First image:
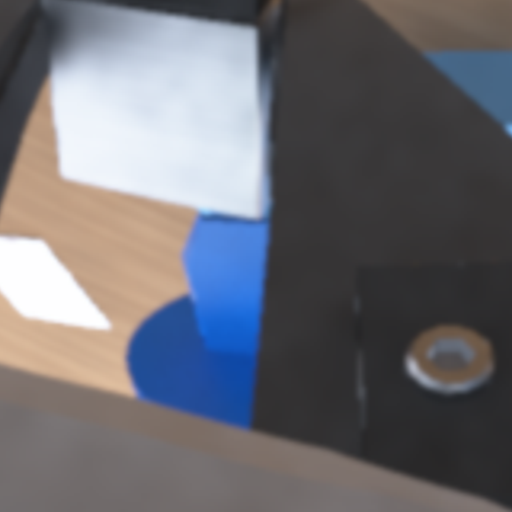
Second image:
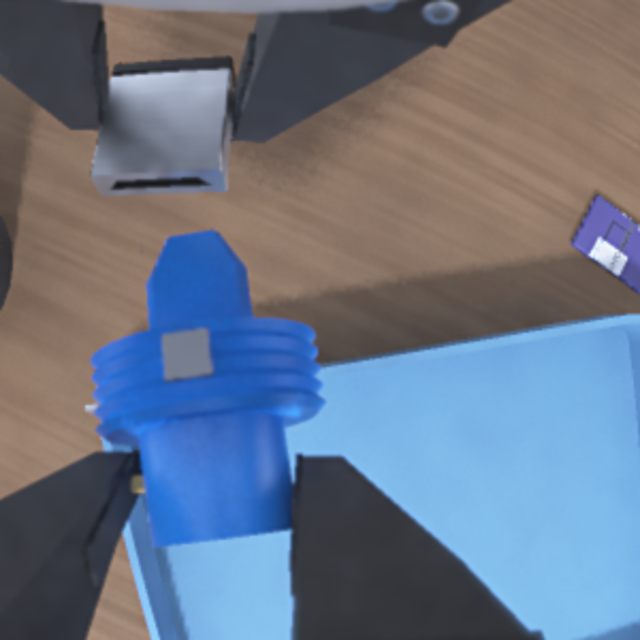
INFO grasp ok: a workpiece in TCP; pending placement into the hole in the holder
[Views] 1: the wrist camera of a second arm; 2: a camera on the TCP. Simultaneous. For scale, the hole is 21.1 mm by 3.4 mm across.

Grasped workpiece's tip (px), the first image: (234, 219)
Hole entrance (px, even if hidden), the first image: (169, 179)
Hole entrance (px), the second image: (158, 183)
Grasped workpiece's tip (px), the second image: (191, 234)
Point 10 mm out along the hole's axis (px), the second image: (152, 228)
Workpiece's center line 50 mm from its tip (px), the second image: (219, 495)
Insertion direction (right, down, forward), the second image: [0.00, -0.97, 0.26]
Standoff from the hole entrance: 8.8 mm
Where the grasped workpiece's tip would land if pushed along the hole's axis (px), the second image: (195, 195)
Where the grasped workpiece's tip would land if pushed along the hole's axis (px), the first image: (232, 164)
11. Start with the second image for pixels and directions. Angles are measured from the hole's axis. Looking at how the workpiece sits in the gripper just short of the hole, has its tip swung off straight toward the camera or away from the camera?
Its tip has swung 3° away from the camera.
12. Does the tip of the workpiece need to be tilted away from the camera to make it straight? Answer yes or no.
no
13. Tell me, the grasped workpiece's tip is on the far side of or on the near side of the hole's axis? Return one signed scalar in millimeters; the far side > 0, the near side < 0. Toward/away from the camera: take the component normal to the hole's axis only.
3.7
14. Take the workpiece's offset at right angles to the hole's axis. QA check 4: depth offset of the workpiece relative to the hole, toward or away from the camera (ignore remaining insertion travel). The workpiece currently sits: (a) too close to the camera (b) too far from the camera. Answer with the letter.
b
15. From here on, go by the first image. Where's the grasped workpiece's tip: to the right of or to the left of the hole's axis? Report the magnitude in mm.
Right, 7.9 mm
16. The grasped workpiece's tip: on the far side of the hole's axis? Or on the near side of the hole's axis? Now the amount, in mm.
Far side, 2.7 mm
